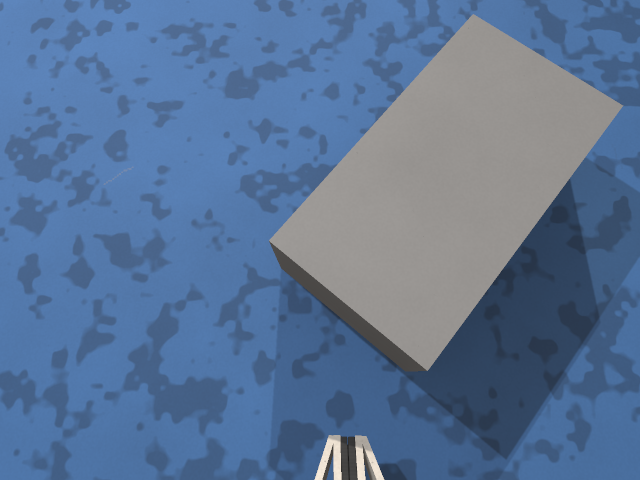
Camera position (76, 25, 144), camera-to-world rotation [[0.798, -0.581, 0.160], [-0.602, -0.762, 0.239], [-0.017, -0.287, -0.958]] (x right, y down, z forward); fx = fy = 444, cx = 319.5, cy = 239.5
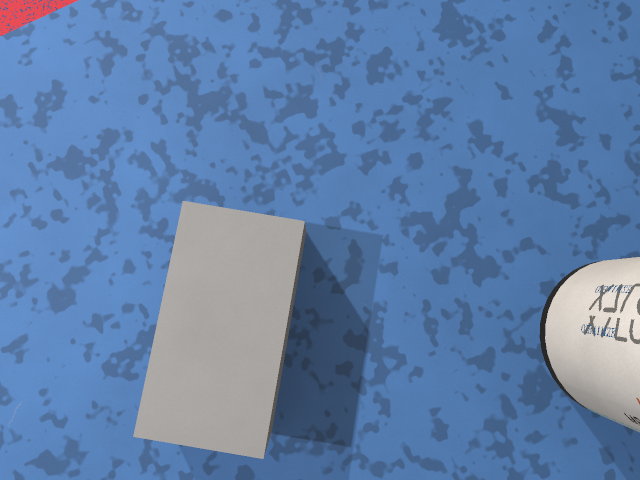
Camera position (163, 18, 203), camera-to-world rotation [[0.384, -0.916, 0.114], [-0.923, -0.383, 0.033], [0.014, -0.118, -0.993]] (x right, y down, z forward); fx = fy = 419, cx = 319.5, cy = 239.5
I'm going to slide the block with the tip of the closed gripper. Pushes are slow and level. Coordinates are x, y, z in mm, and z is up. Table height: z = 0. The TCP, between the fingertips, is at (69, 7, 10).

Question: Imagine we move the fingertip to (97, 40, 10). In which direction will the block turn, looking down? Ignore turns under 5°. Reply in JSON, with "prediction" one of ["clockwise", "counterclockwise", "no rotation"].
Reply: {"prediction": "clockwise"}
